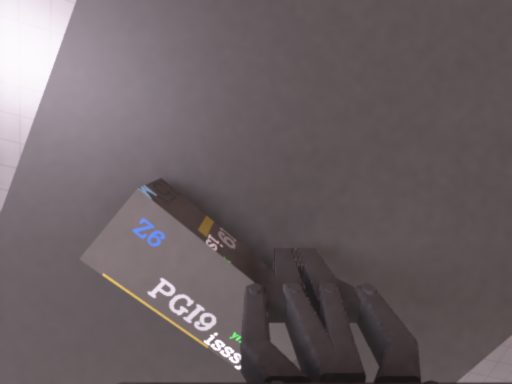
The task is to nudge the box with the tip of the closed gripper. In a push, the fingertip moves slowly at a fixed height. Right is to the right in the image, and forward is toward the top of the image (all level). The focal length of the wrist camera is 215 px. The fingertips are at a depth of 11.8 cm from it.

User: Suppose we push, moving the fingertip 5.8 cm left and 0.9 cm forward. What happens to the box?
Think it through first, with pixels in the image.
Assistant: The push goes from (294, 256) to (186, 242).
In the image, it goes mostly left.
The center of mass is at (212, 284).
The push's line passes above the center of mass.
Pushing left, above the center of mass, turns it counterclockwise.
Answer: It slides, and turns counterclockwise by about 20° (seen from above).
